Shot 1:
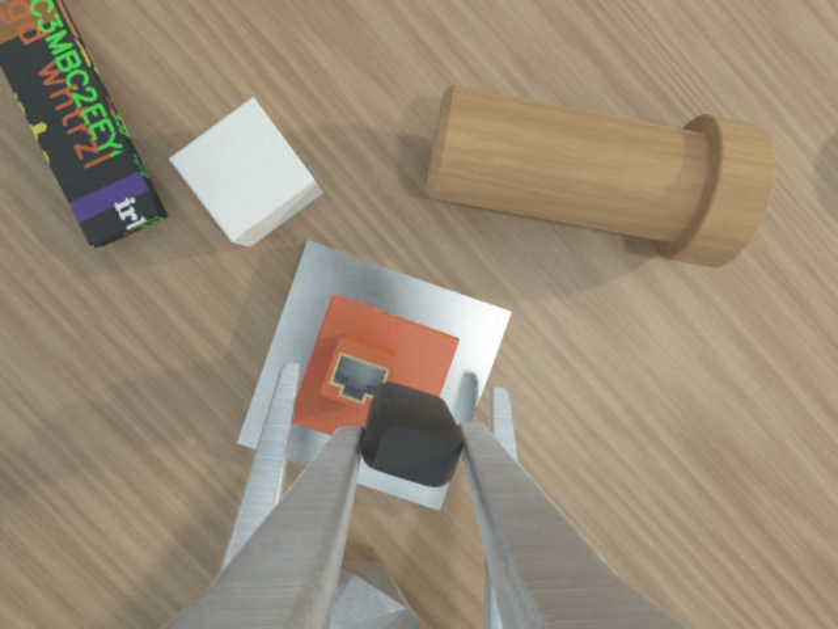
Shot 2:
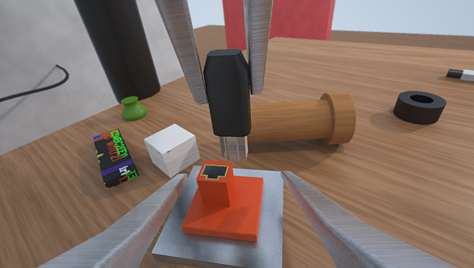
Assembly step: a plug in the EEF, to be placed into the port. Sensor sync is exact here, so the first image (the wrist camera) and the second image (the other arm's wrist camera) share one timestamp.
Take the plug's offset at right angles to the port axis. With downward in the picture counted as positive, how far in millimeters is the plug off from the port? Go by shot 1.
+4 mm
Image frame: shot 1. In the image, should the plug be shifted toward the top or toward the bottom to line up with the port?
Toward the top
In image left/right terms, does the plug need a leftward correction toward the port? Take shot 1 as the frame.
Yes
